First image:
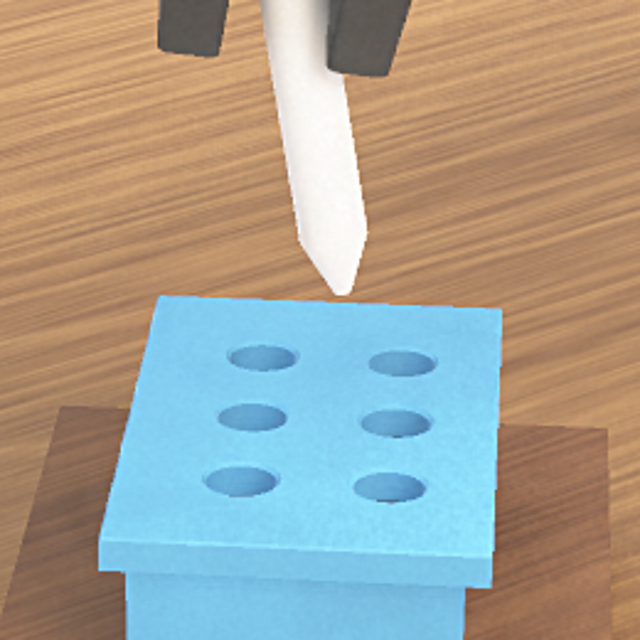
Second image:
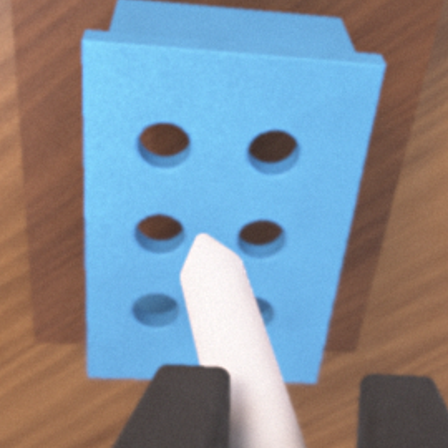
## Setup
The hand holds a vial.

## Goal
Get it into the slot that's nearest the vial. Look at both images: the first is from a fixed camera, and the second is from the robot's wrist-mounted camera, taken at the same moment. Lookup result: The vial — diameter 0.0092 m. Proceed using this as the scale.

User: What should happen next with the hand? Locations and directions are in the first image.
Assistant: Swing the vial's rear end 10° right, pivoting on its tip. Move the vial 7.1 mm right and 1.1 mm farther from the camera. Then guide it straight in.
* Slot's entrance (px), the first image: x=389, y=484
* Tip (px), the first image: x=342, y=291
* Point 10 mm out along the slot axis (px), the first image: x=391, y=419
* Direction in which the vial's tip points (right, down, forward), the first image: [0.17, 0.88, 0.45]
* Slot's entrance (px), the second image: x=164, y=147
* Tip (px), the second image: x=202, y=239
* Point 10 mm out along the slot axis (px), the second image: x=161, y=176
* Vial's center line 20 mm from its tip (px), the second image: x=228, y=330
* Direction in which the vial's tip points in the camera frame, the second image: [-0.25, -0.53, 0.81]
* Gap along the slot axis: 29.5 mm
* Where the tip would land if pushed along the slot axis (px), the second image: x=202, y=143
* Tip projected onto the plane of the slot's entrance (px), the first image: x=338, y=487
